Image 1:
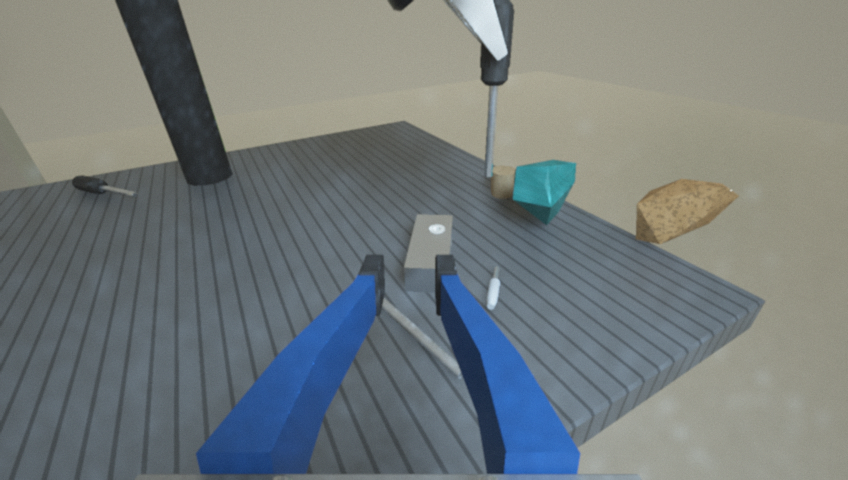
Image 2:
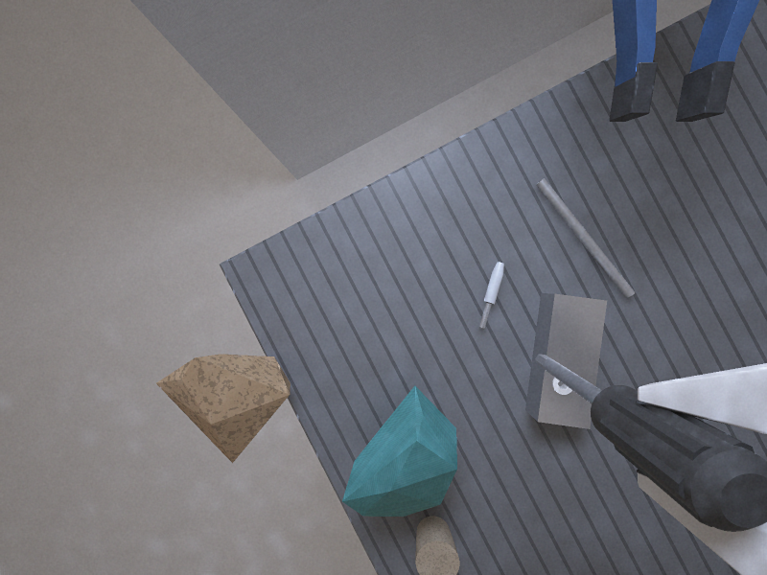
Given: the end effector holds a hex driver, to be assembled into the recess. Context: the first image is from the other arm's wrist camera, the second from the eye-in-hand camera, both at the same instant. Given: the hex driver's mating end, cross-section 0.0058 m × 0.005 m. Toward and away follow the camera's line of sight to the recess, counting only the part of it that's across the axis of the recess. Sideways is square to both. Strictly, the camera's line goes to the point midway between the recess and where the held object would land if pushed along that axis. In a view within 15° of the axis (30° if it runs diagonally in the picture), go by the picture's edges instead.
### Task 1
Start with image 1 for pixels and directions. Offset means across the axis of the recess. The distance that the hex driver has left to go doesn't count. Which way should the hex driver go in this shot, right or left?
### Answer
It should go left.
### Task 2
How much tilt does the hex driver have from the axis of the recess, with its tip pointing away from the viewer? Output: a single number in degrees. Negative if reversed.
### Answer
-4
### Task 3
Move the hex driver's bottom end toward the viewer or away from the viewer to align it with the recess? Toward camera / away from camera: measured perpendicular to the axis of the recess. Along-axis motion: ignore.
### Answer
Away
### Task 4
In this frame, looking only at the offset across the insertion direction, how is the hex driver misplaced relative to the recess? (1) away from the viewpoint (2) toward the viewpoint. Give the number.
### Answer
2
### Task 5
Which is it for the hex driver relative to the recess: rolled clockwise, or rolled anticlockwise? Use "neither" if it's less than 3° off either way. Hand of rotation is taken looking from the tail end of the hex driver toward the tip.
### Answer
Anticlockwise
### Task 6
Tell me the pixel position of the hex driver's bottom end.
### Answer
(488, 176)
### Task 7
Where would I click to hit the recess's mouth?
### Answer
(436, 228)
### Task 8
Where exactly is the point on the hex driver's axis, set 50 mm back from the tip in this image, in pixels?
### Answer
(492, 100)
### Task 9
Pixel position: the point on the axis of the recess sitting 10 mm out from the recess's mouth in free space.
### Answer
(436, 217)
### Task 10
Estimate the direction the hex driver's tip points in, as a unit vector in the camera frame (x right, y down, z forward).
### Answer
[0.02, 0.88, 0.48]
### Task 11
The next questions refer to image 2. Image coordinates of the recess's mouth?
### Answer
(563, 384)
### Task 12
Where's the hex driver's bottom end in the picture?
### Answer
(540, 359)
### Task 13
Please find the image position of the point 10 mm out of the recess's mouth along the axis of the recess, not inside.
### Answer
(571, 388)
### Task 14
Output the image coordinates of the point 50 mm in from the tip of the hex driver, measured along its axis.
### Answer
(597, 397)
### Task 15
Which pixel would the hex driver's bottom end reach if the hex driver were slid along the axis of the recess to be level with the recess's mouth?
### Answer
(506, 342)
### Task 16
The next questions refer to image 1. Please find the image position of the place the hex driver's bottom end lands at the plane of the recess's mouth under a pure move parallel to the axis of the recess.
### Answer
(483, 243)
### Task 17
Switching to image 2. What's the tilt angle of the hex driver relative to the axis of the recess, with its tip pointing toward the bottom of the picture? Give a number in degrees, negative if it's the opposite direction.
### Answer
-3
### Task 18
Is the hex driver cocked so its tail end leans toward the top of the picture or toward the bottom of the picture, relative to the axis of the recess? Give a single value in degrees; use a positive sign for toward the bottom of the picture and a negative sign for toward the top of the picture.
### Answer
+3
